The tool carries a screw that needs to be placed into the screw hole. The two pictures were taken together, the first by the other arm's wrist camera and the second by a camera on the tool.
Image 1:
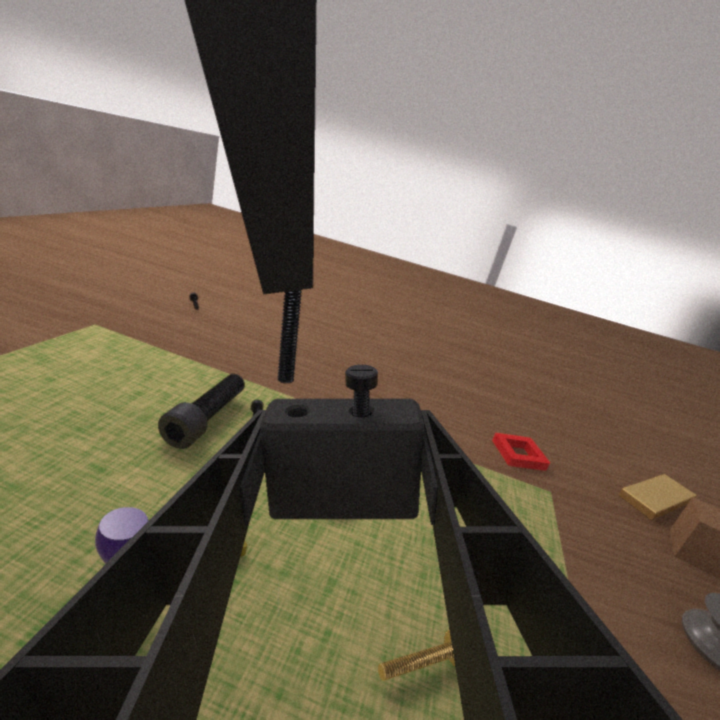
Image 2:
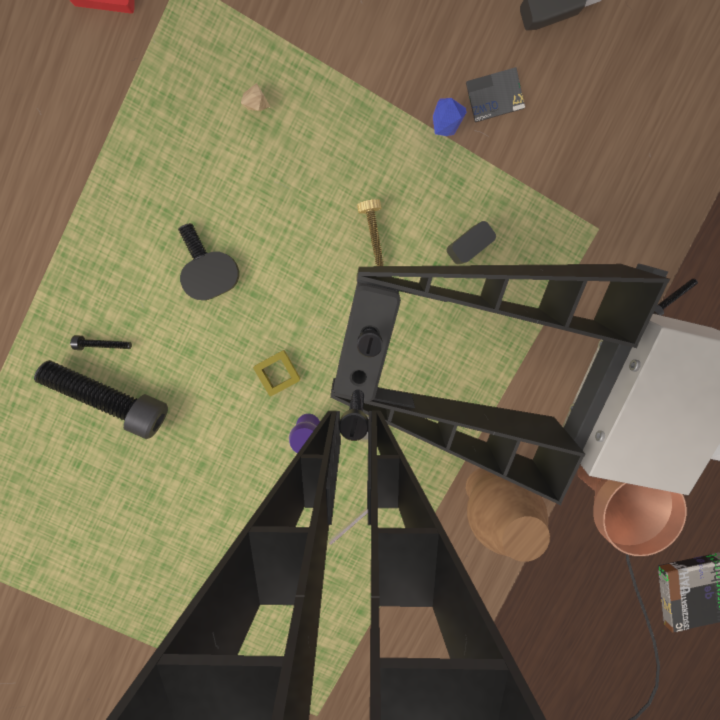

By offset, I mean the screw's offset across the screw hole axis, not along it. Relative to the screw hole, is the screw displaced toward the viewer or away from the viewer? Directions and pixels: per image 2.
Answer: Away from the viewer

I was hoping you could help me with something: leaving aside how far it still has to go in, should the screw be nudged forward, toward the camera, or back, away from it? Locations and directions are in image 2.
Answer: forward

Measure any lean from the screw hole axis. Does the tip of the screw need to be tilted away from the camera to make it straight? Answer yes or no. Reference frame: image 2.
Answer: no
